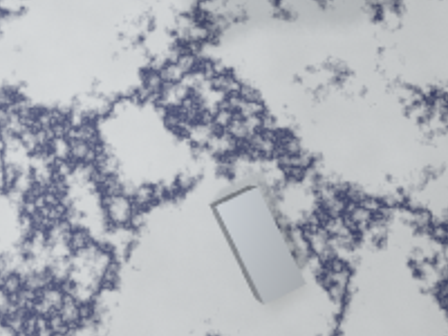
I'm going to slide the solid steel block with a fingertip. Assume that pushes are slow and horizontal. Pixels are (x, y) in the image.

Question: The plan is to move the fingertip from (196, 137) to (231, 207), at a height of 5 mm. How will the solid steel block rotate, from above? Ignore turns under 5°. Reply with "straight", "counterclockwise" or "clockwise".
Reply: straight
